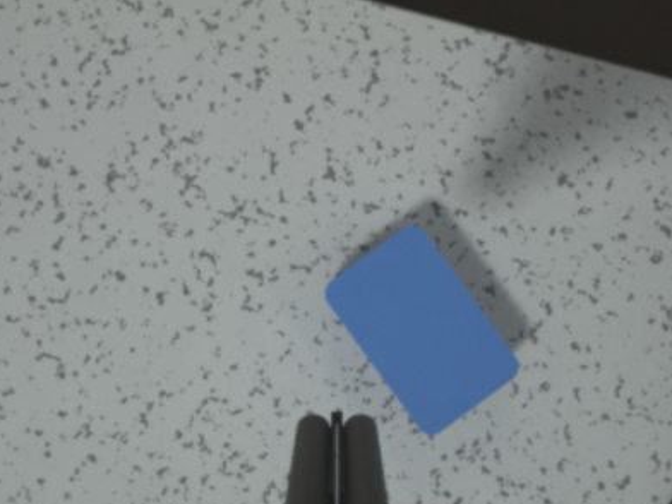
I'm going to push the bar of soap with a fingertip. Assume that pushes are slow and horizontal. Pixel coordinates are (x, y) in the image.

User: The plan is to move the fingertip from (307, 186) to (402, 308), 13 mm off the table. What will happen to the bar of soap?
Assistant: It slides along with almost no turn.

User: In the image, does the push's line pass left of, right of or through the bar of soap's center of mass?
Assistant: Through it

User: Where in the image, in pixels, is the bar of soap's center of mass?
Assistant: (418, 327)
